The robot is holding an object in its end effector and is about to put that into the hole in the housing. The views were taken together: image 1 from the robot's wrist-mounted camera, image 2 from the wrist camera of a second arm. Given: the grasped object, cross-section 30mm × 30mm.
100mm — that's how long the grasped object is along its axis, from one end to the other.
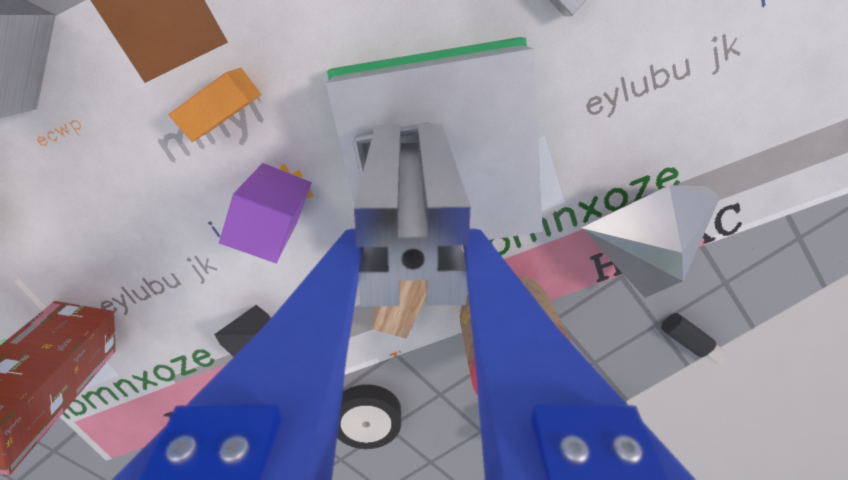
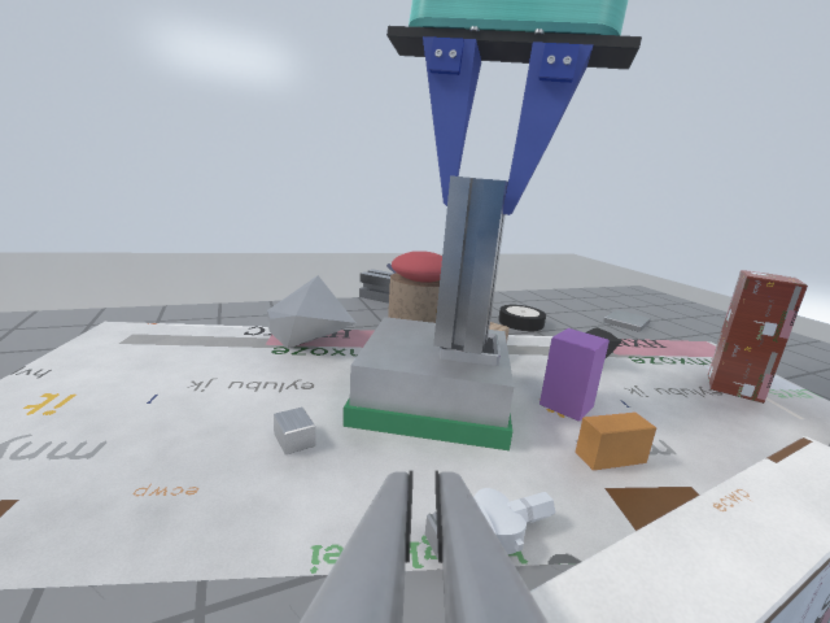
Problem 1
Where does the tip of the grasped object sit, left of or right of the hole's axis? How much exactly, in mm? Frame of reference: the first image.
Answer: Right, 4.5 mm
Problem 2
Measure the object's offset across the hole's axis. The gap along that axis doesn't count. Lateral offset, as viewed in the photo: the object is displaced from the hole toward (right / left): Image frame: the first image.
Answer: Right
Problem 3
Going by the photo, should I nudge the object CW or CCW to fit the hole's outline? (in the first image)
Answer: Nudge it 9° CCW.
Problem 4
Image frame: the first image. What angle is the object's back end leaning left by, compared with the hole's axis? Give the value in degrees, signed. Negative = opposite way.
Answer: 0
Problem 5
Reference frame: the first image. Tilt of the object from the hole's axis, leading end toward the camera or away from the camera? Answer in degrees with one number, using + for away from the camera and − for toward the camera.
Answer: 0
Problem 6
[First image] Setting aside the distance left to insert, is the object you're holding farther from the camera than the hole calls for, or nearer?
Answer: Nearer
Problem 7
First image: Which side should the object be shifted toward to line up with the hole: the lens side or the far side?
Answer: the far side
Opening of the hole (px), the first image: (399, 171)
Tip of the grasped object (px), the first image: (409, 157)
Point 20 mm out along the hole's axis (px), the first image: (399, 185)
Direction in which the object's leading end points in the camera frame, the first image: [-0.04, -0.44, 0.90]
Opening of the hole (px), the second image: (470, 340)
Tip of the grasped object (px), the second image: (461, 341)
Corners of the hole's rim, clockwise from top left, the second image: (448, 330), (493, 335), (494, 352), (445, 346)
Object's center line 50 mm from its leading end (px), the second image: (471, 265)
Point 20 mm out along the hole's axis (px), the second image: (473, 311)
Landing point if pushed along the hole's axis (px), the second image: (461, 343)
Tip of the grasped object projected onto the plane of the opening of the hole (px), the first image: (409, 156)
